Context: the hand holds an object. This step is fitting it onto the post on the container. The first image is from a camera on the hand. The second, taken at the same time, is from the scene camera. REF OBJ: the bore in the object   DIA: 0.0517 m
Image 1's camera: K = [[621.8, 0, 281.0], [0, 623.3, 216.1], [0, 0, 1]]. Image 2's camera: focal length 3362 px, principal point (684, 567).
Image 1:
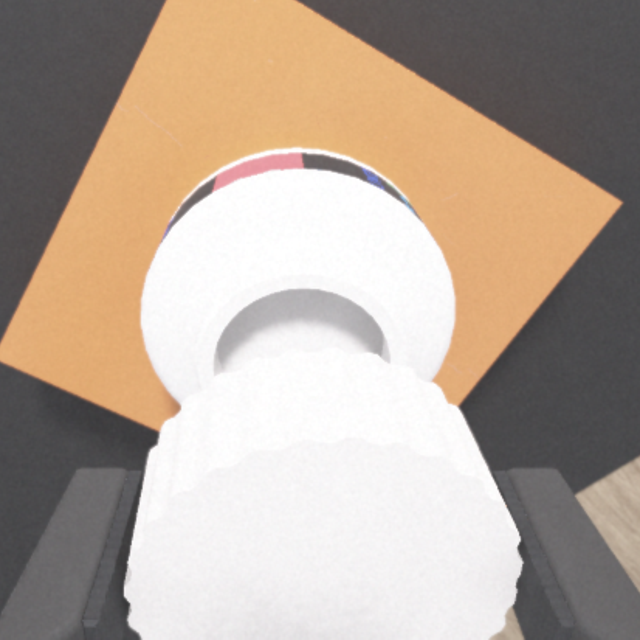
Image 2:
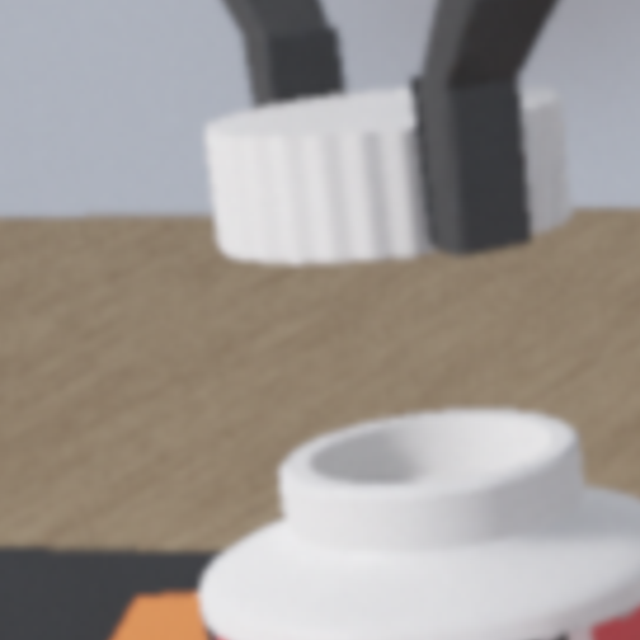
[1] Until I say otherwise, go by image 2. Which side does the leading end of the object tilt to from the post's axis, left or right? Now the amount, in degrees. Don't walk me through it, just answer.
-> 1° left
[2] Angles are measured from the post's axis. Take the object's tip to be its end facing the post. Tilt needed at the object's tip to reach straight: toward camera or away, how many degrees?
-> Away, 3°
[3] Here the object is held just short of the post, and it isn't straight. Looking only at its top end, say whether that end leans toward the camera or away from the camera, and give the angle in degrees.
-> Away from the camera, 3°
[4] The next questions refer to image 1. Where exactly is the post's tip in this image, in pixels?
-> (301, 367)
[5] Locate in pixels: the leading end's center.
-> (312, 488)
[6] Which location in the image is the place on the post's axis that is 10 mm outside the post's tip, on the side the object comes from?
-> (304, 394)
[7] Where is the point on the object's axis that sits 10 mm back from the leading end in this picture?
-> (318, 537)
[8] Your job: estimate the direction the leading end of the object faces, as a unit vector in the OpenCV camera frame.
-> [-0.05, -0.38, 0.92]
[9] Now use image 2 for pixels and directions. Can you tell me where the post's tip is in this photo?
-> (429, 449)
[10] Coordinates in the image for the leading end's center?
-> (397, 230)
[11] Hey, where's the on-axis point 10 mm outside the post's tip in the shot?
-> (422, 391)
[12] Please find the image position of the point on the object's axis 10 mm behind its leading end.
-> (390, 168)
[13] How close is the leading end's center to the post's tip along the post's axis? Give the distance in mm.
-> 37.5 mm
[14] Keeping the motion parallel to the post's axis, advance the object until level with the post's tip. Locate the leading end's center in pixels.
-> (423, 451)
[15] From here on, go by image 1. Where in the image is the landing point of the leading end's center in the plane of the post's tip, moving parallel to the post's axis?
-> (302, 363)
